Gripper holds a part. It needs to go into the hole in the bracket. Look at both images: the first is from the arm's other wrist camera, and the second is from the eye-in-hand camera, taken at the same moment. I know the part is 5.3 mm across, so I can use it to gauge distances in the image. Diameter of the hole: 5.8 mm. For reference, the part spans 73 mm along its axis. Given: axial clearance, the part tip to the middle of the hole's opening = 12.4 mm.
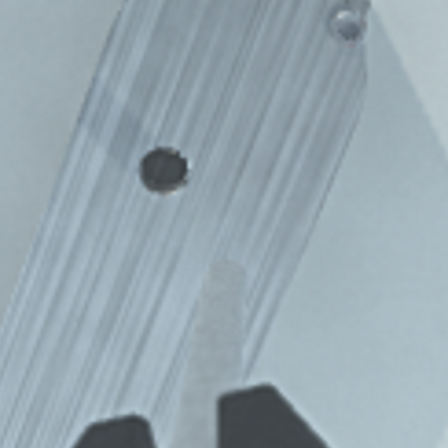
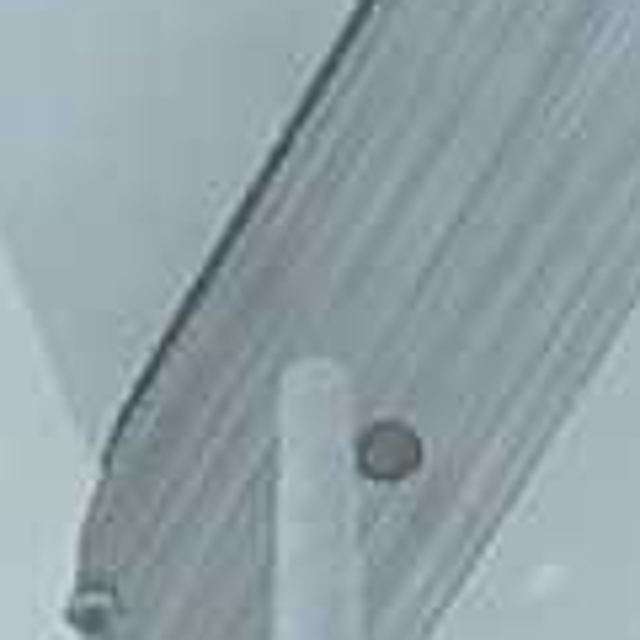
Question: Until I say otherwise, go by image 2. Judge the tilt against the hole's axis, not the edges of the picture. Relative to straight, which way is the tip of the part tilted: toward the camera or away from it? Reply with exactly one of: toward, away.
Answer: toward
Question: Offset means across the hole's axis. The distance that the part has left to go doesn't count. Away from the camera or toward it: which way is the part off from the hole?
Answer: toward
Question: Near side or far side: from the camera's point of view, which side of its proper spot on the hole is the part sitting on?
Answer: Near side
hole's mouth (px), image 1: (164, 171)
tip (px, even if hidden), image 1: (225, 280)
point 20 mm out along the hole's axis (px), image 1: (153, 226)
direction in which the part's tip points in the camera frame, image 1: [-0.07, -0.18, 0.98]
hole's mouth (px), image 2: (387, 453)
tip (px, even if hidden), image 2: (316, 385)
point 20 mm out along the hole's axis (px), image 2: (395, 546)
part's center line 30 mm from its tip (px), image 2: (317, 571)
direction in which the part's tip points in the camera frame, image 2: [-0.13, -0.34, 0.93]
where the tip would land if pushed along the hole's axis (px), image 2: (316, 338)
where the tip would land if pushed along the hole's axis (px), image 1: (226, 242)
